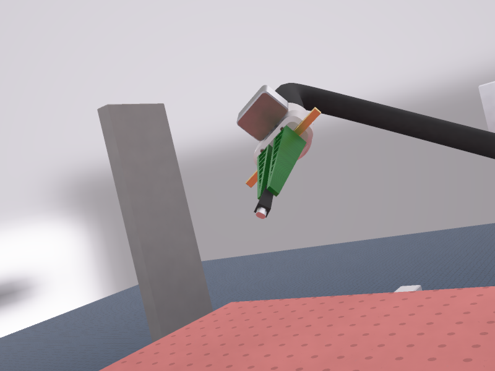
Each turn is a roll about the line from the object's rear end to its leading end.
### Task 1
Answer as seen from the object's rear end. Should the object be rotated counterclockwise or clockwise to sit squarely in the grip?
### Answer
counterclockwise

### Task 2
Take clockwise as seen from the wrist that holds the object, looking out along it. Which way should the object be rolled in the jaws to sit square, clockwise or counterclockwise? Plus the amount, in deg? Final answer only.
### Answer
counterclockwise, 16.3°

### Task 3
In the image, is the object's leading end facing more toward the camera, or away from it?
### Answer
toward
